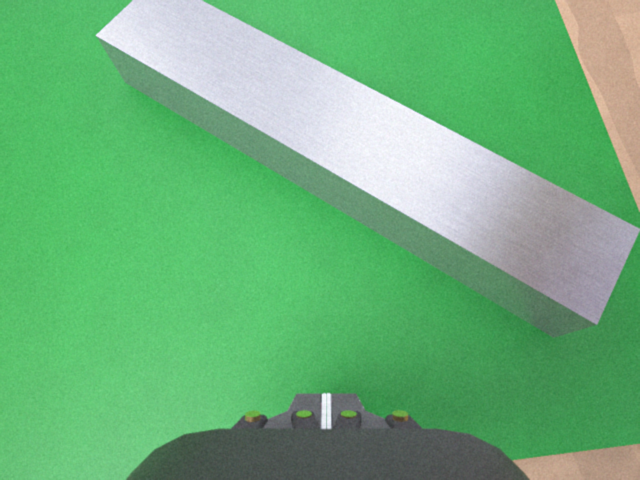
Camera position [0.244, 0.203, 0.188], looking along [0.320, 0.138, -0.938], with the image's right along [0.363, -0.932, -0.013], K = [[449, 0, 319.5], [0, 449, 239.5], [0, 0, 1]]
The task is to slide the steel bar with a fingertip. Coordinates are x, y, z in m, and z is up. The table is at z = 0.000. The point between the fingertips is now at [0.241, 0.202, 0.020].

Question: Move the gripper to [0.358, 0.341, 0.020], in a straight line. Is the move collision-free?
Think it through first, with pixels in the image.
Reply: Path of the gripper's tip: [326, 415] to [141, 54]
Height above the table: 0.020 m to 0.020 m
After 0.137 m, a finger hits the steel bar at [207, 99].
Answer: No

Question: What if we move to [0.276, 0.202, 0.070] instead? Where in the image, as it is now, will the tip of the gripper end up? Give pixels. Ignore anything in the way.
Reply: [373, 287]
